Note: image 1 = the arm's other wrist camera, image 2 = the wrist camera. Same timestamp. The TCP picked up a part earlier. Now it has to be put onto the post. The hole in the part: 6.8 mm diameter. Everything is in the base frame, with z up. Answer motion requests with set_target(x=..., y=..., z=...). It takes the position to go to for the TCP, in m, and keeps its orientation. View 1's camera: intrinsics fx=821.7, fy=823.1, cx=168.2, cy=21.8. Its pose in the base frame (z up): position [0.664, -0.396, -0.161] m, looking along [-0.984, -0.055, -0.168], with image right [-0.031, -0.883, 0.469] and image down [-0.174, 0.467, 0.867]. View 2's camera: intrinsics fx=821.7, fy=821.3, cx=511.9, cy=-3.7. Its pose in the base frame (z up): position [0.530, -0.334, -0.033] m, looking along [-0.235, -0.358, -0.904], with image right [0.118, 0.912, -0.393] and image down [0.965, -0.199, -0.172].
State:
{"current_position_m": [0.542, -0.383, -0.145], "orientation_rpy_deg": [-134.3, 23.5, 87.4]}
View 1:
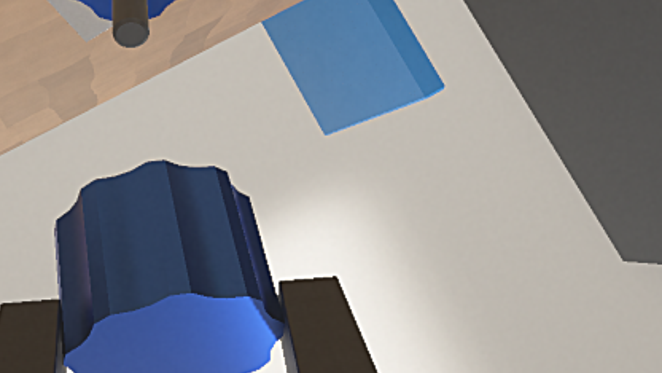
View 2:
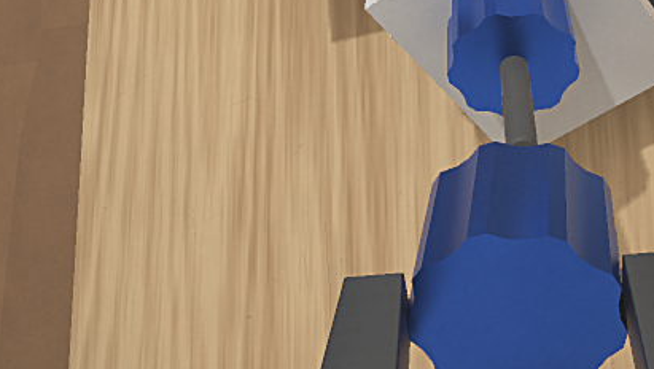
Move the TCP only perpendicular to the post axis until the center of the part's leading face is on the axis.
set_target(x=0.552, y=-0.386, z=-0.155)

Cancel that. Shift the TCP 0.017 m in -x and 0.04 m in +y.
set_target(x=0.525, y=-0.343, z=-0.145)
